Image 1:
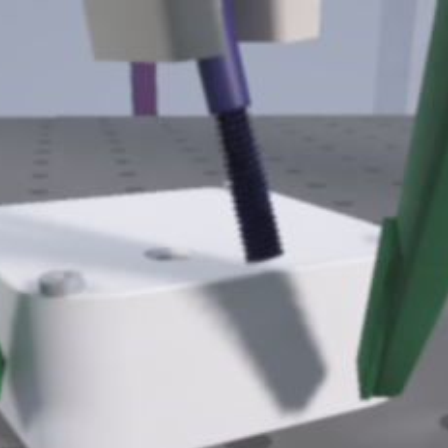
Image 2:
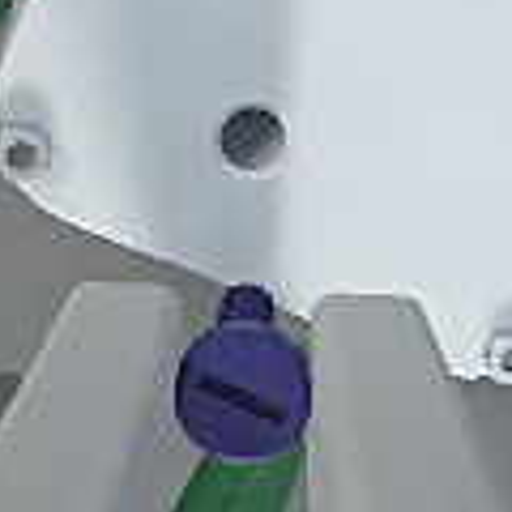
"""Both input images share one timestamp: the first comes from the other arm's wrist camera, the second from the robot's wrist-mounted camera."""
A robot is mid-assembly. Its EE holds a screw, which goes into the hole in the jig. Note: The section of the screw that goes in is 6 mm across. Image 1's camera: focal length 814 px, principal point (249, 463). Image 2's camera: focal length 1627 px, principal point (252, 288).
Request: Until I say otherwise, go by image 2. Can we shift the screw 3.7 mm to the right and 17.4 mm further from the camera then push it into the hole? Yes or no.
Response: No. That move goes the wrong way. Tilt the screw's back end 15° further from the camera, pivoting on its tip. Shift the screw 3.7 mm to the right and 17.4 mm nearer to the camera. Then push it straight in.
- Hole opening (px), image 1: (171, 253)
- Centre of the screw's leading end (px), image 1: (265, 258)
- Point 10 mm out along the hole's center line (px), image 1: (169, 186)
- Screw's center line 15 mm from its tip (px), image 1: (239, 148)
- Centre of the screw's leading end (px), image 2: (247, 309)
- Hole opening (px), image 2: (253, 142)
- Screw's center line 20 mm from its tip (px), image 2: (245, 350)
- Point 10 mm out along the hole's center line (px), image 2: (261, 177)
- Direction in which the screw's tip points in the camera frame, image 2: [0.01, -0.18, 0.98]
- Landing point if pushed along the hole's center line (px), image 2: (245, 300)
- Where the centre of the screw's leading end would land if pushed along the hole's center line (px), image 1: (264, 273)
